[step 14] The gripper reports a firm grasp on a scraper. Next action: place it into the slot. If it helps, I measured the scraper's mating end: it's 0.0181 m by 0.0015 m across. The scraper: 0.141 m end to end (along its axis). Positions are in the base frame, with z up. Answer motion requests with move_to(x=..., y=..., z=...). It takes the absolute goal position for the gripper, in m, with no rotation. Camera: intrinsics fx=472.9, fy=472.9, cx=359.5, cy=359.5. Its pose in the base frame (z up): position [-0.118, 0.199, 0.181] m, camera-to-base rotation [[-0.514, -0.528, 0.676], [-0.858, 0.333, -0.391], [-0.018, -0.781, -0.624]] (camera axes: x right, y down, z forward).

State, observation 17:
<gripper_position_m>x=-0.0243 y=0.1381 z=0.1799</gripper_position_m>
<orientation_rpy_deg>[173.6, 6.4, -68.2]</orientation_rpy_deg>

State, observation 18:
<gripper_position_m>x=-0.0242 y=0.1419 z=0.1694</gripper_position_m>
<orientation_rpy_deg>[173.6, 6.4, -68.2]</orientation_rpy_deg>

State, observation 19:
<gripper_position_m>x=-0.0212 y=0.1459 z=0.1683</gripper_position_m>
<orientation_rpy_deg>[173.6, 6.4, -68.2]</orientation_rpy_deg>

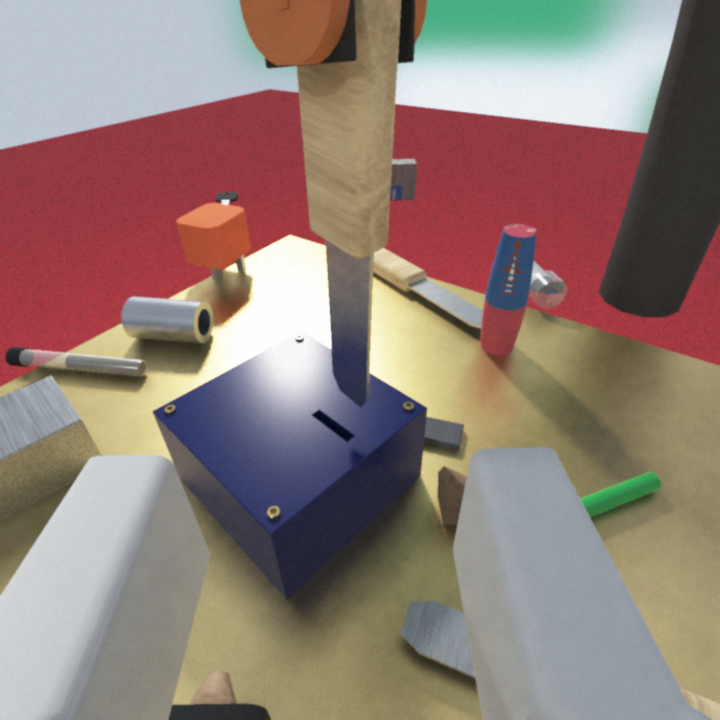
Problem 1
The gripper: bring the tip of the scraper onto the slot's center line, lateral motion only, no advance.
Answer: move_to(x=-0.0196, y=0.1536, z=0.1683)
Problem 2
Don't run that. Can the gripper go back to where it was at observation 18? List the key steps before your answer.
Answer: Now at x=-0.0212 y=0.1459 z=0.1683
Move by x=-0.0030 y=-0.0040 z=0.0011
x: -0.0212 - 0.0030 = -0.0242
y: 0.1459 - 0.0040 = 0.1419
z: 0.1683 + 0.0011 = 0.1694
Answer: move_to(x=-0.0242, y=0.1419, z=0.1694)
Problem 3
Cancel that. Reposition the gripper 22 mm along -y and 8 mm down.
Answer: move_to(x=-0.0212, y=0.1239, z=0.1603)
